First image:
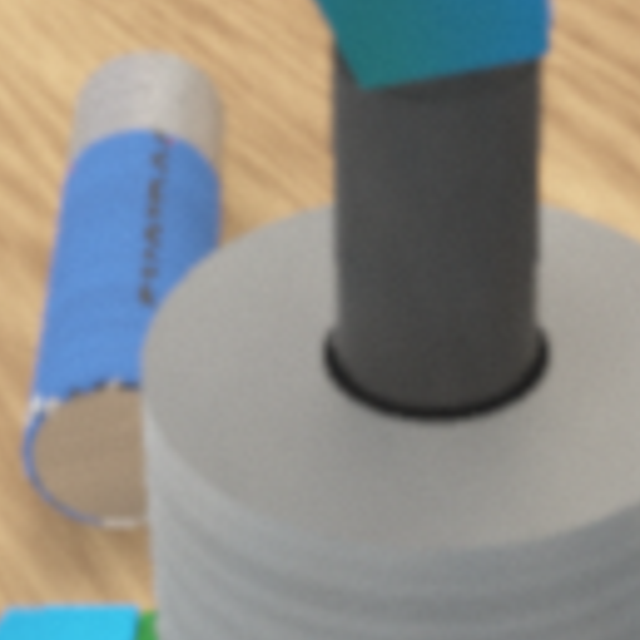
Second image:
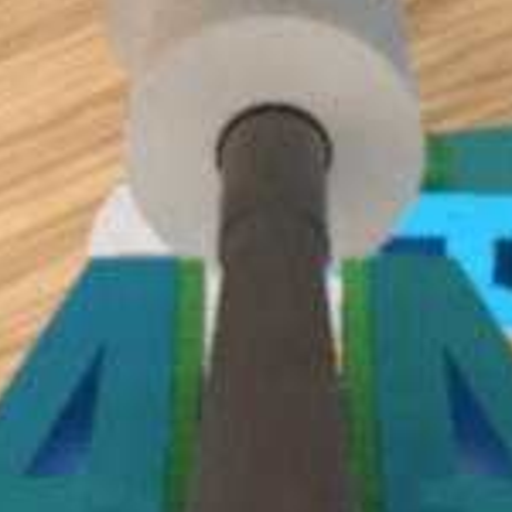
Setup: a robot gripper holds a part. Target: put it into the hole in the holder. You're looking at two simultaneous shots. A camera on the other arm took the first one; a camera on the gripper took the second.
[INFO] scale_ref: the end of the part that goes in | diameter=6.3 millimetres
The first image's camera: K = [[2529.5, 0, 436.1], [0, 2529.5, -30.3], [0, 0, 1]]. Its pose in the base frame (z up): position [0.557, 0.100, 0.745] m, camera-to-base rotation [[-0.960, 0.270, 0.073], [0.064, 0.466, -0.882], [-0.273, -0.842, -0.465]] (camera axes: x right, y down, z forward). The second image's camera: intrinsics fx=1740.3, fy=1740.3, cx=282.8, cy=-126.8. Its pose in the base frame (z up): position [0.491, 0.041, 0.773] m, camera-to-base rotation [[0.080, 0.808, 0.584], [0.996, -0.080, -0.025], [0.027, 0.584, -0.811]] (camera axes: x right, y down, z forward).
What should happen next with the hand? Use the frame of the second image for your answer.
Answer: It's lined up and straight, so guide it straight in.
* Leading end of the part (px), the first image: [436, 348]
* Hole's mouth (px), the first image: [436, 352]
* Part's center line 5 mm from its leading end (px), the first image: [436, 212]
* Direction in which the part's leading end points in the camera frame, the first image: [0.00, 0.88, 0.47]
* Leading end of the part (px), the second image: [273, 155]
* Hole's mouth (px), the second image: [273, 154]
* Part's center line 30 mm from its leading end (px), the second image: [273, 491]
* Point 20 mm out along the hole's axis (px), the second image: [273, 353]
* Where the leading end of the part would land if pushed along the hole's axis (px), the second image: [273, 154]
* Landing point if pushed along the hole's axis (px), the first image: [436, 352]
